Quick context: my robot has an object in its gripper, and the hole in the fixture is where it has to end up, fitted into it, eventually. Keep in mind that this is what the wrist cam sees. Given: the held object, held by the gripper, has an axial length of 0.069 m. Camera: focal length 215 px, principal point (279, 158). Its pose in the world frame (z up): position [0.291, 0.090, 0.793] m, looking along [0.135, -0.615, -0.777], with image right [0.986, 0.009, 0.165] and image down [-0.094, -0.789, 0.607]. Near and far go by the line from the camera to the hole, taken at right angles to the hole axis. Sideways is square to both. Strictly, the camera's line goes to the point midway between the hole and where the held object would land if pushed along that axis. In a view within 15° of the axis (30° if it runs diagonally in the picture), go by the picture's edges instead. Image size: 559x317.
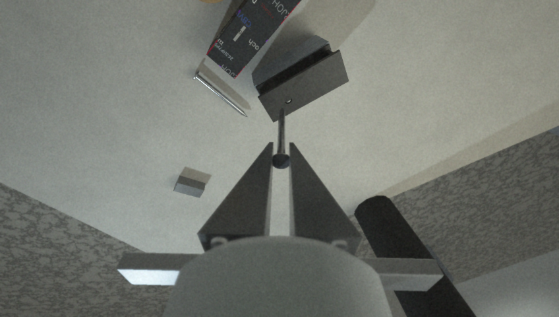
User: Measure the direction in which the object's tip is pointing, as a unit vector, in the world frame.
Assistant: [0.18, 0.02, -0.98]
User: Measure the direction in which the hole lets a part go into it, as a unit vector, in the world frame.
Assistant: [0.00, 0.00, -1.00]
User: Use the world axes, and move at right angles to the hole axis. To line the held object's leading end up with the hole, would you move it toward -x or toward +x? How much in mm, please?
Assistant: +x, 7 mm
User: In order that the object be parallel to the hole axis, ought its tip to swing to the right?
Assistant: no
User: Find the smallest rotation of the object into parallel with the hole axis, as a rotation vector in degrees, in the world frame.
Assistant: [-1, 11, 0]
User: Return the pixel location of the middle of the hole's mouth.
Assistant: (288, 99)
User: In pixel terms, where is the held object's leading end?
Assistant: (282, 107)
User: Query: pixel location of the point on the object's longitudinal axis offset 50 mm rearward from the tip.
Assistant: (281, 142)
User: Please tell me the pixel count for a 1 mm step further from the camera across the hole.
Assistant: 1.1
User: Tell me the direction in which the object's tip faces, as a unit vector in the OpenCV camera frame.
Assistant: [0.02, -0.63, 0.78]
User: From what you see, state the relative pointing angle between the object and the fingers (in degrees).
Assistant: 0.0°
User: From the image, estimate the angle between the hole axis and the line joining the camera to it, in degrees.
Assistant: 25.5°
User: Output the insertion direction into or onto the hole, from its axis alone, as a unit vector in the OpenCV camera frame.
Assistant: [-0.16, -0.61, 0.78]
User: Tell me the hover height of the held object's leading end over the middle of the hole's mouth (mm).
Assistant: 10 mm
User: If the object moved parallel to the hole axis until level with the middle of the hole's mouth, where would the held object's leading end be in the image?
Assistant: (279, 102)
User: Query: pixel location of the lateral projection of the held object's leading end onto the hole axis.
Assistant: (290, 104)
